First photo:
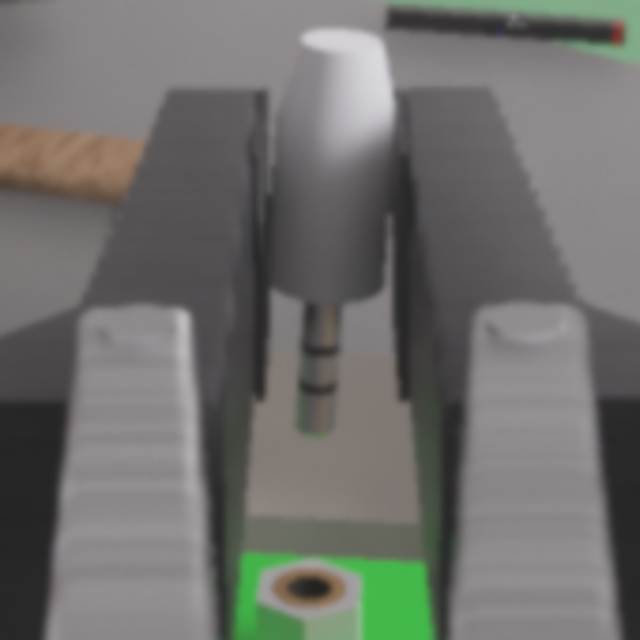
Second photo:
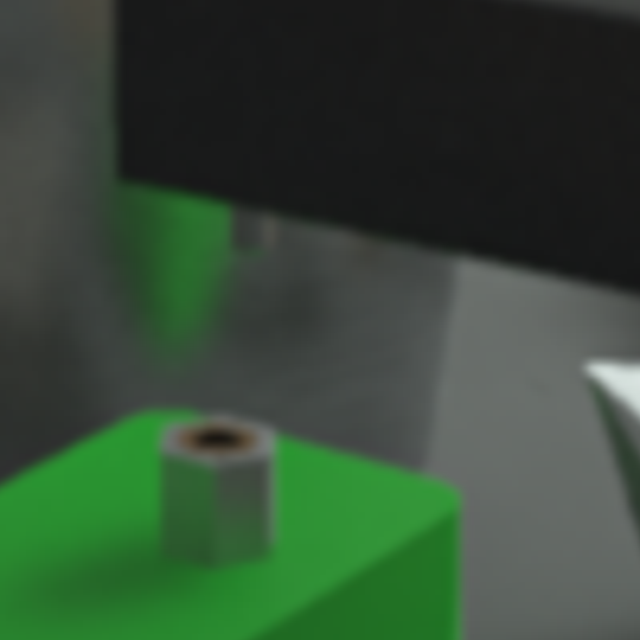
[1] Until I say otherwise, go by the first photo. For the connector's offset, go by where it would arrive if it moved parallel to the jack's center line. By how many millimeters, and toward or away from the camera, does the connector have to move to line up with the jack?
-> 3.0 mm away from the camera.

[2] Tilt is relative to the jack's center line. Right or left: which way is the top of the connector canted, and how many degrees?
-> Right, 2.5 degrees
